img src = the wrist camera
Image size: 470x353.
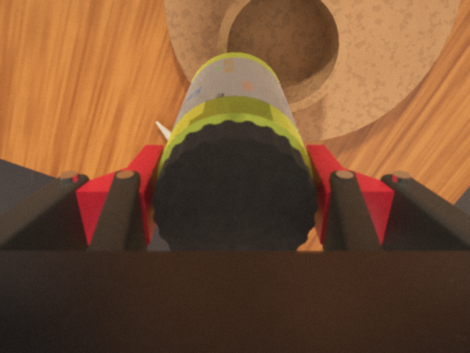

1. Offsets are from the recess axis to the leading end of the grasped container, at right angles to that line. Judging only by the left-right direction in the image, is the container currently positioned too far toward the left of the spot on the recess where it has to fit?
Yes
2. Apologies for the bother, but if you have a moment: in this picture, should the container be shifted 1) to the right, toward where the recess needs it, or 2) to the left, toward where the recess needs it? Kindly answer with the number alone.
1
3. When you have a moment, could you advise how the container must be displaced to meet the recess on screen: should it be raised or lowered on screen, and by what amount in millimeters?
Raised, 23.3 mm
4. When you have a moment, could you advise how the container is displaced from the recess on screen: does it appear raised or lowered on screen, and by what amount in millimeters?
Lowered, 23.3 mm
